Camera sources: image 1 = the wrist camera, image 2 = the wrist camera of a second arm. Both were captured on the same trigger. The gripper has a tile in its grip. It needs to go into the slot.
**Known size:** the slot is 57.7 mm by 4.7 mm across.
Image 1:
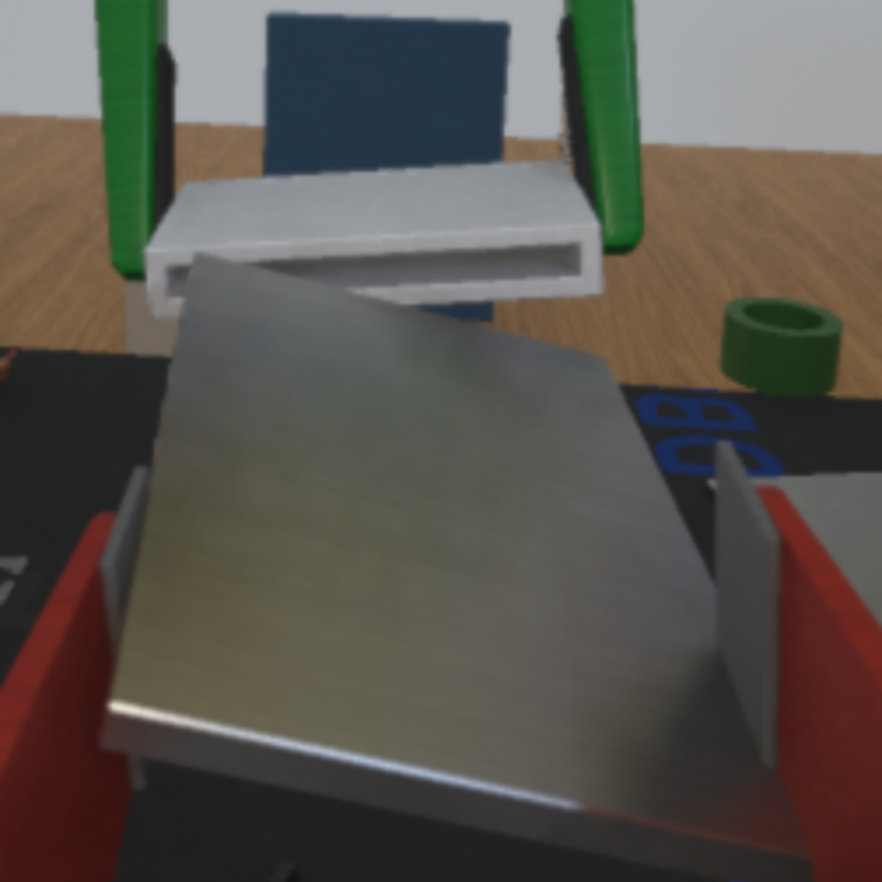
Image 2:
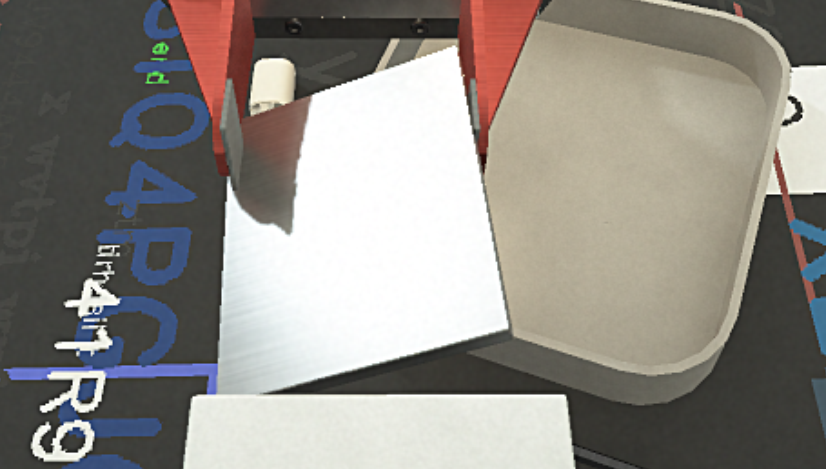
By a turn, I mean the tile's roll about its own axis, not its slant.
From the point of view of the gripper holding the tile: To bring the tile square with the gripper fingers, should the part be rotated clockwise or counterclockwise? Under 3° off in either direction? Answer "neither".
counterclockwise
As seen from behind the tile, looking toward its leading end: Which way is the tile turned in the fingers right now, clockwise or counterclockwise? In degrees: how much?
clockwise, 21°
